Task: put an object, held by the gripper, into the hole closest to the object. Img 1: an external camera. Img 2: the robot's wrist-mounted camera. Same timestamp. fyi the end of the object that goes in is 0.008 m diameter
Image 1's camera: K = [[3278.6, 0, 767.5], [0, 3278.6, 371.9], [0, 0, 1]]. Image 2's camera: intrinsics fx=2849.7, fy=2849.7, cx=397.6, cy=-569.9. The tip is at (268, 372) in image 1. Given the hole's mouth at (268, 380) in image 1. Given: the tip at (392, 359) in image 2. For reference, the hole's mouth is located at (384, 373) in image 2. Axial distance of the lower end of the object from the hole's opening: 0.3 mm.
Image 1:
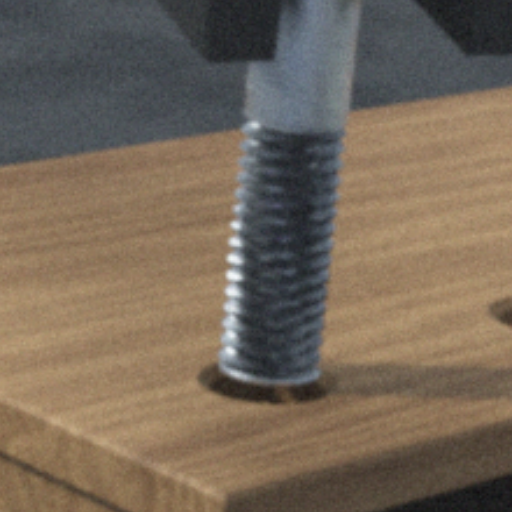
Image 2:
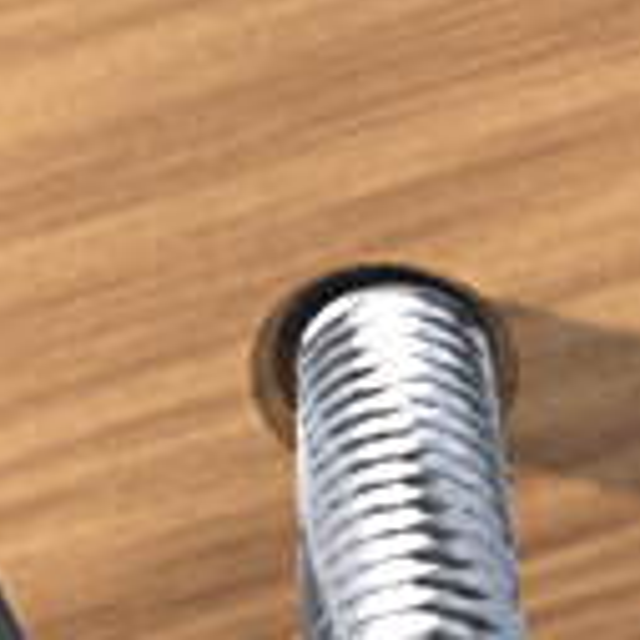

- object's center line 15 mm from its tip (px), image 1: (288, 185)
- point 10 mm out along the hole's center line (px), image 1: (275, 256)
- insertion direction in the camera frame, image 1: [-0.10, 0.94, 0.31]
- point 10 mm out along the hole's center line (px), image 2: (383, 552)
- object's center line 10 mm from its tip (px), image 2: (405, 539)
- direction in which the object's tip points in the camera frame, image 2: [-0.05, -0.36, 0.93]
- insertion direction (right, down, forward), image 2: [0.00, -0.36, 0.93]
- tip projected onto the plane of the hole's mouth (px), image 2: (392, 354)
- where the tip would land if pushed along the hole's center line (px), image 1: (268, 376)
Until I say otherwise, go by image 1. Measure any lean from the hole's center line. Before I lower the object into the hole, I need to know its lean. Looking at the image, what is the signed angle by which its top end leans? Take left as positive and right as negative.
-3°
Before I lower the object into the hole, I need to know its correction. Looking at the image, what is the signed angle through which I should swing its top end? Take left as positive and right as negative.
3°
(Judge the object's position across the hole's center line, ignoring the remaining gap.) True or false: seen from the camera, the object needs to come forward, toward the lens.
True
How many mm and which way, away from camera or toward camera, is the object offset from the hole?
1 mm away from the camera.
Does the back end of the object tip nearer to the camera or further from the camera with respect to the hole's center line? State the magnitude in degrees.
further, 1 deg
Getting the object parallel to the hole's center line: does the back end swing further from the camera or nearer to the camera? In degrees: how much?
nearer, 1 deg
